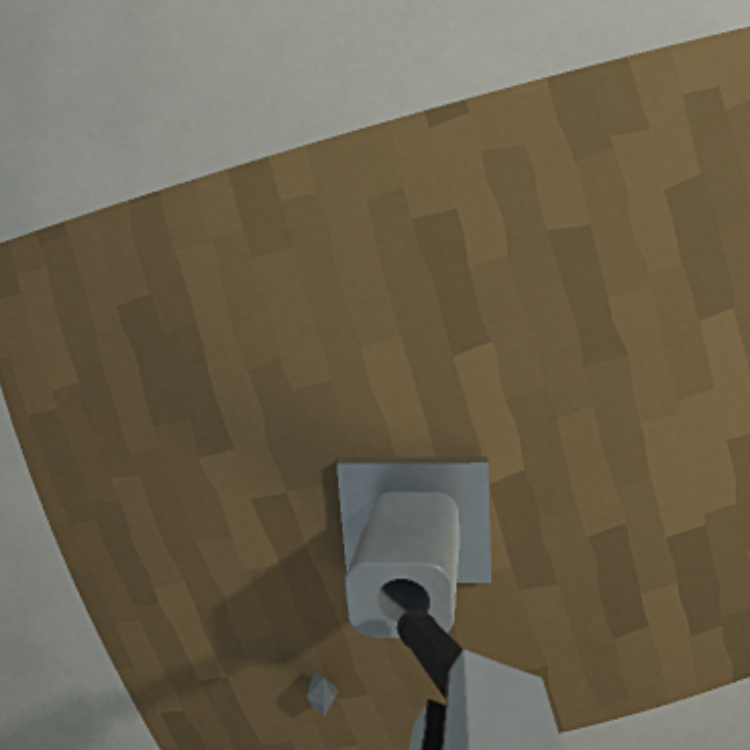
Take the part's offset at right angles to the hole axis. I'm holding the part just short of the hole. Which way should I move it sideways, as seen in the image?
Left.

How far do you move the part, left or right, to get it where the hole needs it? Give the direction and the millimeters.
4.7 mm left

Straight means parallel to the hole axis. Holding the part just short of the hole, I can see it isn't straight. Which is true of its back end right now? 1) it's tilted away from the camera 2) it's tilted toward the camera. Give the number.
2

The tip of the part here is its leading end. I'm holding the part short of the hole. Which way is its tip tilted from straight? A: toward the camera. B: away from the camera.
B

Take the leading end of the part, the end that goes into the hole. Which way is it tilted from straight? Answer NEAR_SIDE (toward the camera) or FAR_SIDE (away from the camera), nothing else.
FAR_SIDE

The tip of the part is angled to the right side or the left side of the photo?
It is angled to the left side.

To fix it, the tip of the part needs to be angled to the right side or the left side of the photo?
It needs to be angled to the right side.

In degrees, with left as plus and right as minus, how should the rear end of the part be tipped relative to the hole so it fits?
+9°
